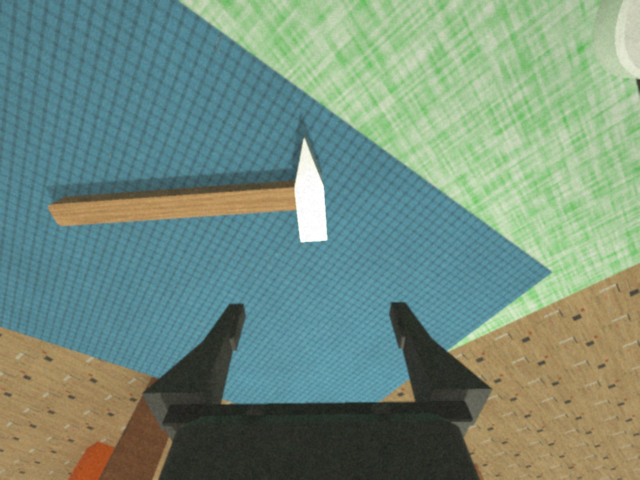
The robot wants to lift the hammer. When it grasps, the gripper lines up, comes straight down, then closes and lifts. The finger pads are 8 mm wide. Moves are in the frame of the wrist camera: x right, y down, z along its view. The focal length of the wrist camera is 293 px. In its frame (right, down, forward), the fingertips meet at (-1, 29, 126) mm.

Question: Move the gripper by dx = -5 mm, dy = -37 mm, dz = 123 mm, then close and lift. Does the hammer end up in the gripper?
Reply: No
